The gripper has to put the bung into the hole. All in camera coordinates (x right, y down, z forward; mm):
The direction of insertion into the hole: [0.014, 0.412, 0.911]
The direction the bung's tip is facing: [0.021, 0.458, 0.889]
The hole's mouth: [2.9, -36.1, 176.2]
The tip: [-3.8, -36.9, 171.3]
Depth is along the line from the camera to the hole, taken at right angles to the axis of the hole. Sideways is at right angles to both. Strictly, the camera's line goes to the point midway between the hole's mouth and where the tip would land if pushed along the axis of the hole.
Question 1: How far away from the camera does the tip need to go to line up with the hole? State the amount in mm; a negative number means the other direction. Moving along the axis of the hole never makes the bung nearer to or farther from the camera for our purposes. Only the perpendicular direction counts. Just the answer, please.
1

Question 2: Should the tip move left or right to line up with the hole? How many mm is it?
Right, 7 mm

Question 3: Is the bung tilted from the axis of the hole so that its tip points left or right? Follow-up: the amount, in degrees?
0°

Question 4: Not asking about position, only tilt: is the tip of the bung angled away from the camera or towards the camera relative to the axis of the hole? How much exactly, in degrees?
Towards, 3°
